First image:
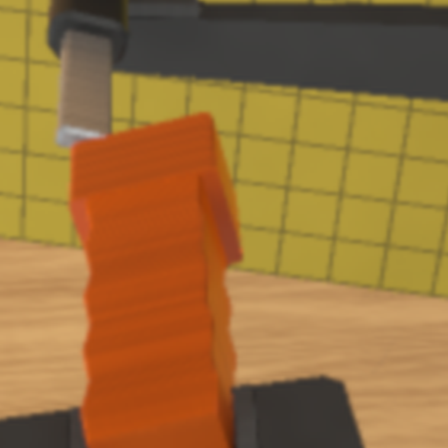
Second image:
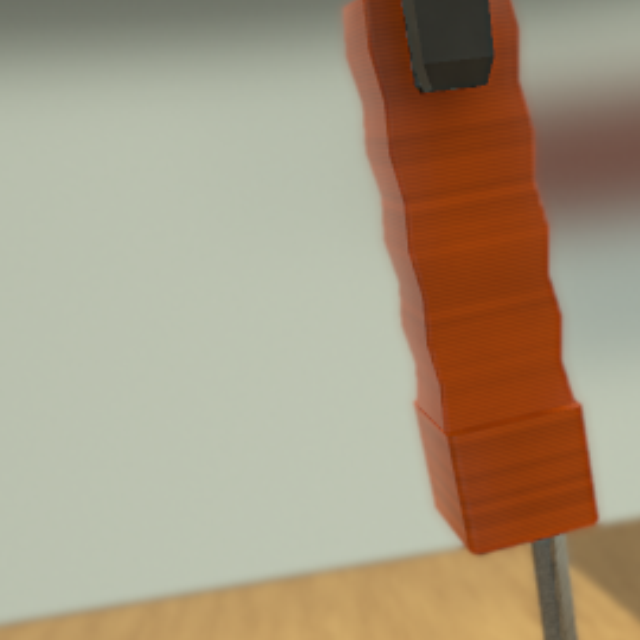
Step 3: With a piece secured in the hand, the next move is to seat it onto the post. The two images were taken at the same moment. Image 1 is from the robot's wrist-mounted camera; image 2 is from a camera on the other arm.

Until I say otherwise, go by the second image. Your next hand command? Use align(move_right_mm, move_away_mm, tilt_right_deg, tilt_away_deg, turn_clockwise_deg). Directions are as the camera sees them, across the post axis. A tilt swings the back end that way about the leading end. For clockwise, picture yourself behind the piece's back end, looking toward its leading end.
align(2.5, 6.3, 2, 0, 30)
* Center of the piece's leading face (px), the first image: [154, 171]
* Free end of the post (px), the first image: [84, 143]
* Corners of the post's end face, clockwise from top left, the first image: [60, 127], [113, 139], [107, 158], [54, 147]
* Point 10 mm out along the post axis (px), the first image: [82, 204]
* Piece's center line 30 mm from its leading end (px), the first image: [164, 397]
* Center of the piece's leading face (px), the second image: [514, 516]
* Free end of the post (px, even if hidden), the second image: [542, 498]
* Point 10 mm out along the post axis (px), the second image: [528, 383]
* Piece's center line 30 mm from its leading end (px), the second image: [442, 117]
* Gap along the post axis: 1.0 mm
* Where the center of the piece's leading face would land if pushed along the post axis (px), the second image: [515, 528]
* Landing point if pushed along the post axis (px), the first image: [154, 165]
